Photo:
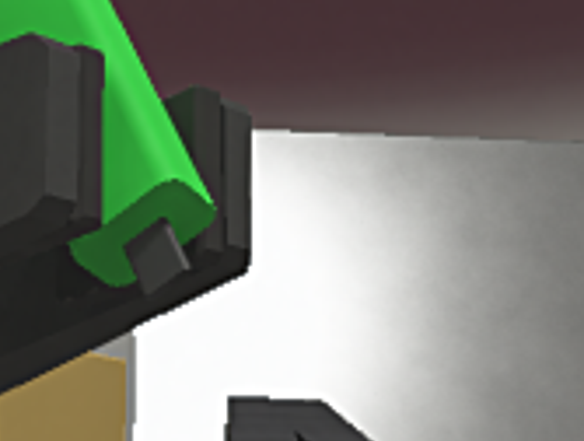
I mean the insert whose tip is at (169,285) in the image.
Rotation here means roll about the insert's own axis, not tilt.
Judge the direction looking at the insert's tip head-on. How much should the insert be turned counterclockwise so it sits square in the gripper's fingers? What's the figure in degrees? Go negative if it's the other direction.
19

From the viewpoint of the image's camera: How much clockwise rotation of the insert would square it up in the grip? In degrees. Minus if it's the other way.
-19
